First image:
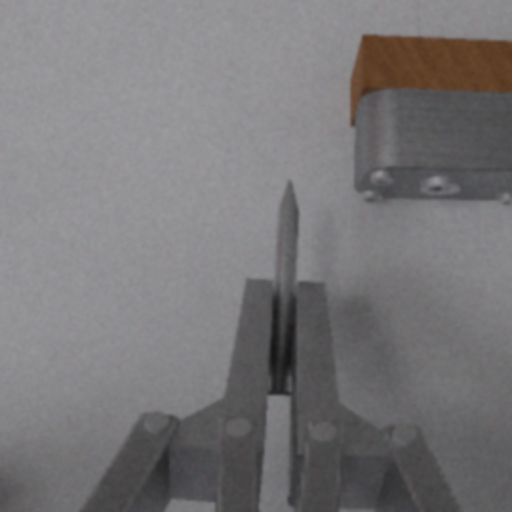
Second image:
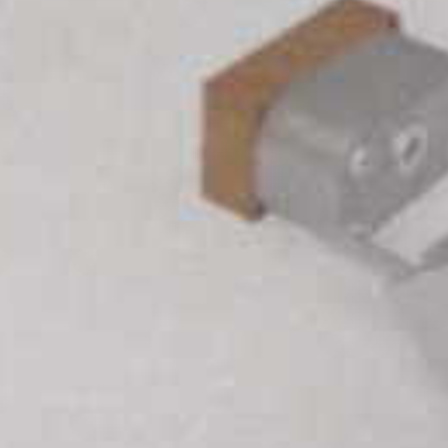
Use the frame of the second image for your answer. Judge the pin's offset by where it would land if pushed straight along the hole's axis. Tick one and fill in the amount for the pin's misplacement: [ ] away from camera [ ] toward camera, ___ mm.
Toward camera, 33 mm
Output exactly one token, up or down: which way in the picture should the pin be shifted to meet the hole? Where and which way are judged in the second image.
up
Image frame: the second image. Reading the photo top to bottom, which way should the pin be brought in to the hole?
Toward the top
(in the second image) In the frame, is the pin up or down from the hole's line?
It's down from the line in the frame.
